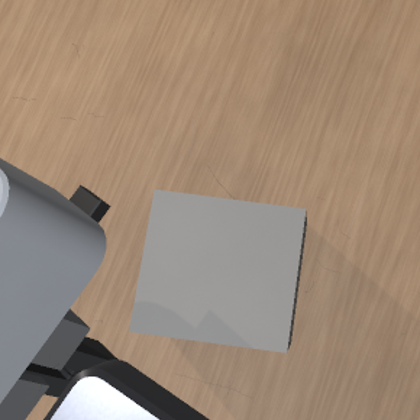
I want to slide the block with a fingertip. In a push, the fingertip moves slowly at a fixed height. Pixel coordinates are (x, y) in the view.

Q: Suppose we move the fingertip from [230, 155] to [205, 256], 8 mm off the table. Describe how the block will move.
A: It slides, and turns counterclockwise by about 40° (seen from above).
